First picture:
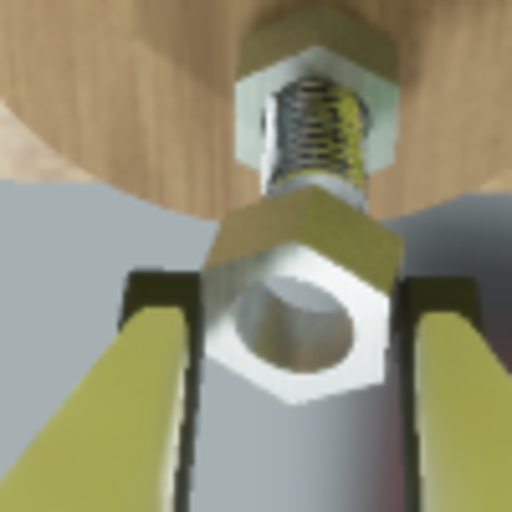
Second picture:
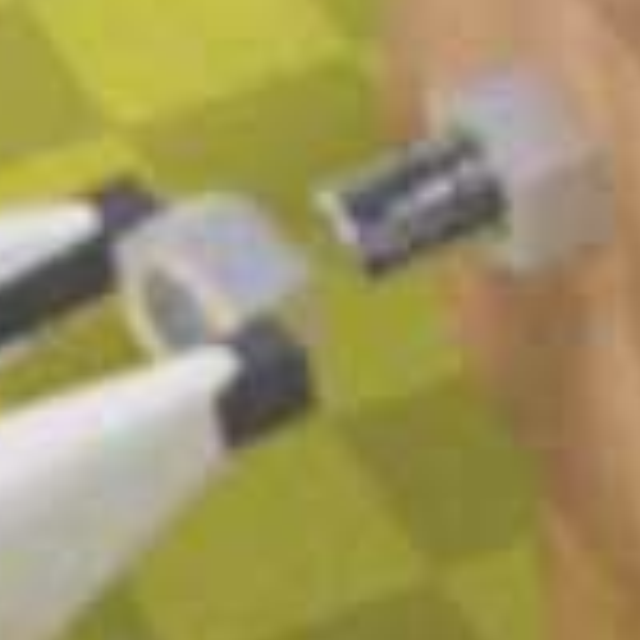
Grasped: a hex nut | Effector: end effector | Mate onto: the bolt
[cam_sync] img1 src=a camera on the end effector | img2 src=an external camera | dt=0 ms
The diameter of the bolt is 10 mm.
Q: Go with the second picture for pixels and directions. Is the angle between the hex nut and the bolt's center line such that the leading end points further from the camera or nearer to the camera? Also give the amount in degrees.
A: 8 degrees further
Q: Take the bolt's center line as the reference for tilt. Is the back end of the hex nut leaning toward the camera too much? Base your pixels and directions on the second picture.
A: Yes
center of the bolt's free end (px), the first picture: (315, 212)
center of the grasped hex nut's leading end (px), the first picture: (314, 264)
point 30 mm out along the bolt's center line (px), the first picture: (311, 449)
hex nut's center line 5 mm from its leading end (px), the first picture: (301, 300)
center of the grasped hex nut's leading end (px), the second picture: (258, 274)
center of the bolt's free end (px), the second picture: (332, 244)
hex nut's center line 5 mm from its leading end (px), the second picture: (214, 303)
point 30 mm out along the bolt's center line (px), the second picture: (21, 381)
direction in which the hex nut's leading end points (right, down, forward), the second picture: [0.65, -0.51, 0.57]
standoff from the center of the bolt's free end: 7.2 mm
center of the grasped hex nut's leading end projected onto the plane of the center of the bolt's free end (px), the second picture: (332, 242)
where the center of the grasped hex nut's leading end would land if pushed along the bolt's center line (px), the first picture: (314, 214)
